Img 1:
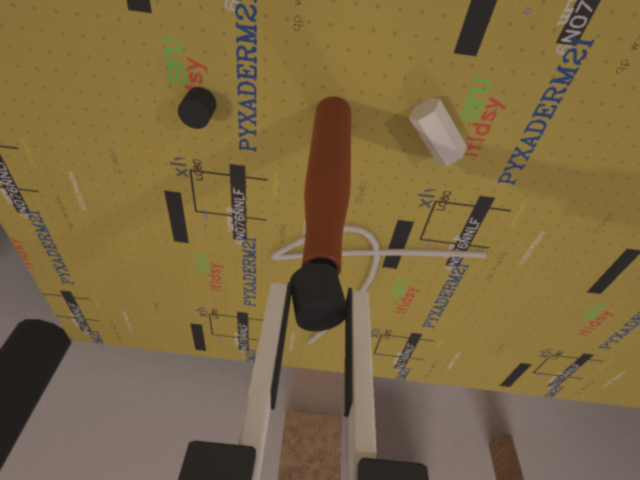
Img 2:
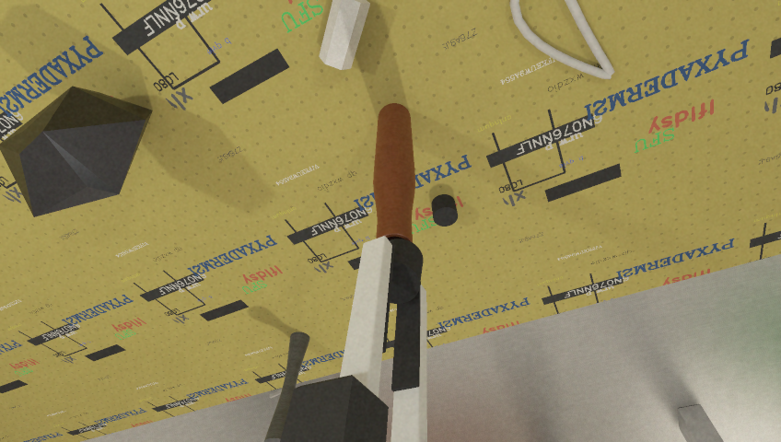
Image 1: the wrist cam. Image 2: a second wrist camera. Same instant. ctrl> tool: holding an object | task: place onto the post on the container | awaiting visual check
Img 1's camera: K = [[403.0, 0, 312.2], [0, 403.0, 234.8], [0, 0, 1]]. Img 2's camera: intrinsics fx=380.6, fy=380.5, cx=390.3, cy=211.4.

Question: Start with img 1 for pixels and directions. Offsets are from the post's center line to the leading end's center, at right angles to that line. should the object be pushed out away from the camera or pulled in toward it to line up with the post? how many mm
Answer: pulled in toward the camera, 1.3 mm

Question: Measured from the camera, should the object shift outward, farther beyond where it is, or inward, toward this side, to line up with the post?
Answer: Inward

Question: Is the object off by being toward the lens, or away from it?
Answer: Away from the lens, 1.3 mm.

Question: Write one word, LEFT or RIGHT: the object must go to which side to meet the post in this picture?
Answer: RIGHT

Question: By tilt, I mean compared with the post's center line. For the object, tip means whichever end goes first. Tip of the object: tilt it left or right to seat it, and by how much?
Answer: Right by 14.2°

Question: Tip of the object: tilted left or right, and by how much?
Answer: Left by 14.2°

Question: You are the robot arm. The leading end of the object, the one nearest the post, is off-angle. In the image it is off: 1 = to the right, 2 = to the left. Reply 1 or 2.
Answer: 2
